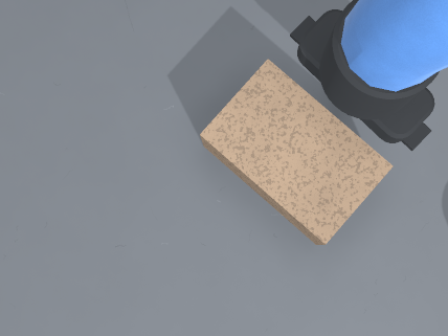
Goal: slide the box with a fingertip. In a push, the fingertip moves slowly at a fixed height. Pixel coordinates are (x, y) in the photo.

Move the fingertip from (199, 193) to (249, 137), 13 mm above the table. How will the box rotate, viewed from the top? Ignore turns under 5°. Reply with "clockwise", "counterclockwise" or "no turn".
clockwise
